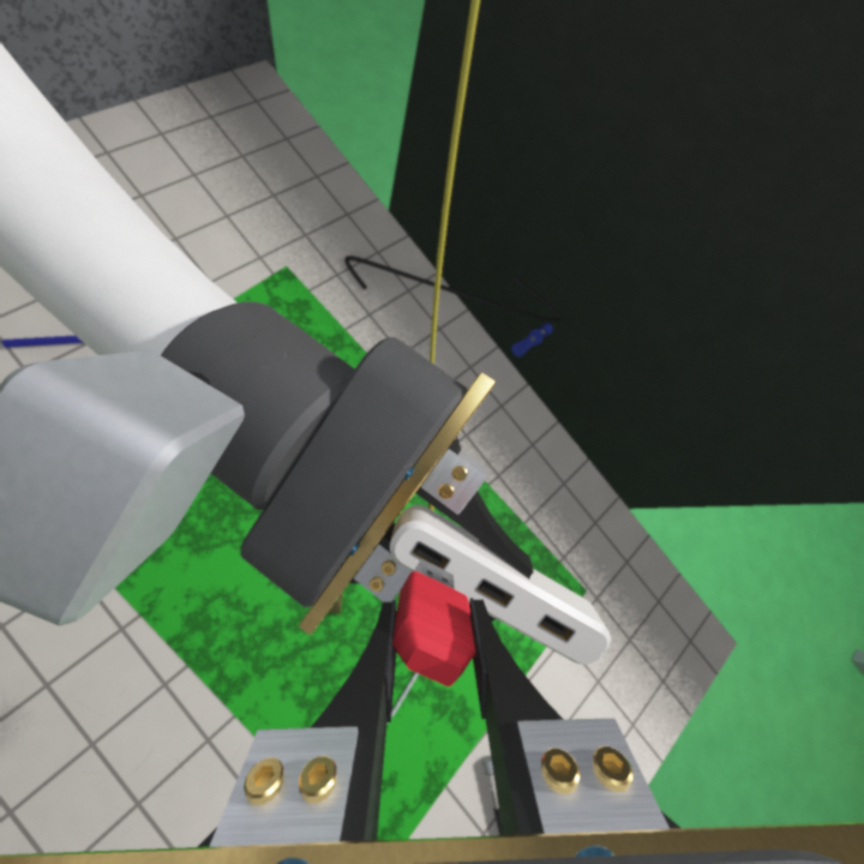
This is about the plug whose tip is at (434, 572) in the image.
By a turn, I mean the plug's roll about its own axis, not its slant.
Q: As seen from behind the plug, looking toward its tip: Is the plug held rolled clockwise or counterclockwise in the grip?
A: Clockwise
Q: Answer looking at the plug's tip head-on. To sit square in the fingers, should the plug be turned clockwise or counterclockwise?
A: Clockwise
